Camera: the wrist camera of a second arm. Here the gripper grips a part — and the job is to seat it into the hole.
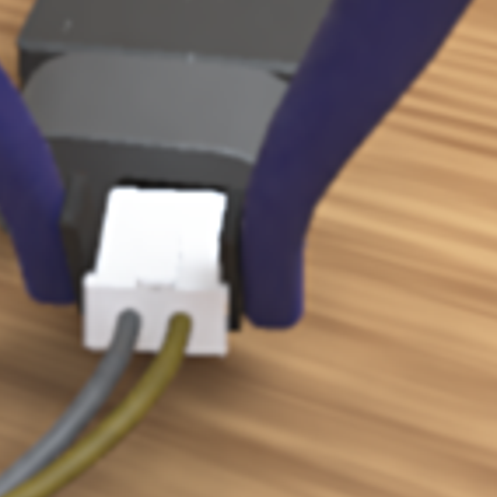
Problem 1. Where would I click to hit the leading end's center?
x=169, y=220
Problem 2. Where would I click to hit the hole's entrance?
x=176, y=211
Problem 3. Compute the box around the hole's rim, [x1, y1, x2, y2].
[117, 176, 237, 246]
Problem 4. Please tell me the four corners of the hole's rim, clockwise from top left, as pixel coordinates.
x=117, y=176, x=237, y=188, x=235, y=246, x=118, y=234
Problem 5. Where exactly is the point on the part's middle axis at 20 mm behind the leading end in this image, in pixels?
x=156, y=309
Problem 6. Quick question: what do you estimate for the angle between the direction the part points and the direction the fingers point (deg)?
63.7 degrees
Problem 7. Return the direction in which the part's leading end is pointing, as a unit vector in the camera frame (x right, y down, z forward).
[0.11, -0.60, 0.79]
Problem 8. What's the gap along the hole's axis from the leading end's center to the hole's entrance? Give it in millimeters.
5.3 mm
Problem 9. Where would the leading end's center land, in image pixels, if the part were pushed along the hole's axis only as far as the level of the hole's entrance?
x=176, y=197
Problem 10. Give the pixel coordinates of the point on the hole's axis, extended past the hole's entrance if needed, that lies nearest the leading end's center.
x=169, y=234
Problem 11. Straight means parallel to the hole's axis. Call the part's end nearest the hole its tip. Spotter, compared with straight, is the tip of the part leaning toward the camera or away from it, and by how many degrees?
Away from the camera, 4.8°
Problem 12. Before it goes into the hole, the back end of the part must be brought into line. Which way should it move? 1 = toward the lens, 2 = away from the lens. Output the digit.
2
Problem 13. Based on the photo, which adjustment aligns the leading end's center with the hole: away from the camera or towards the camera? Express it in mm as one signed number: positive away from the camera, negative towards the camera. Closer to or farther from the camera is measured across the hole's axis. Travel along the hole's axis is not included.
2.2
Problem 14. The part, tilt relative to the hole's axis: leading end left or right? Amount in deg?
left, 5.0 degrees
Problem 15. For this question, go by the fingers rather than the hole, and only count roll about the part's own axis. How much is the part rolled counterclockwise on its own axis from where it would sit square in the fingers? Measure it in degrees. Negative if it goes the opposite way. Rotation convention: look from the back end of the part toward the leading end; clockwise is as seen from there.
0.2
